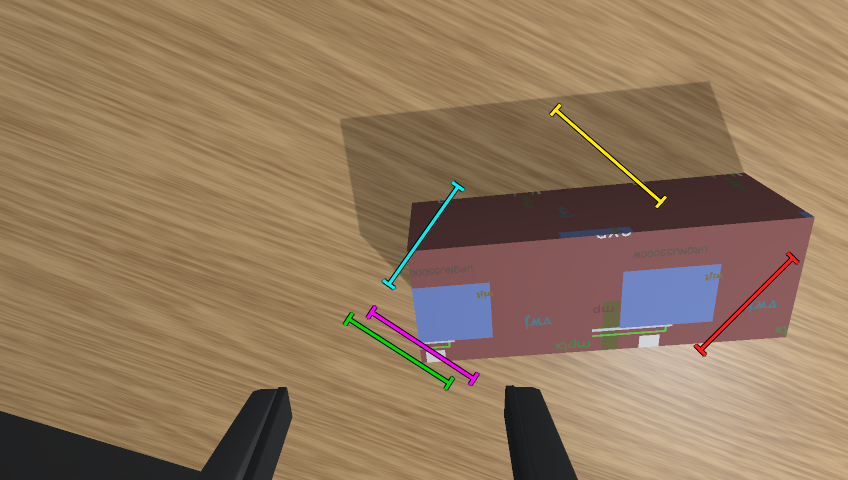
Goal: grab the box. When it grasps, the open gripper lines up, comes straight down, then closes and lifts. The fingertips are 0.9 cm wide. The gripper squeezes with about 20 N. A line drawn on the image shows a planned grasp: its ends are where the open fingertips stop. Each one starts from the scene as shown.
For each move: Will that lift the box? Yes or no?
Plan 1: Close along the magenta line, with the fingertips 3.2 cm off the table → No
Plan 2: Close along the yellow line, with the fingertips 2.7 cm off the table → No
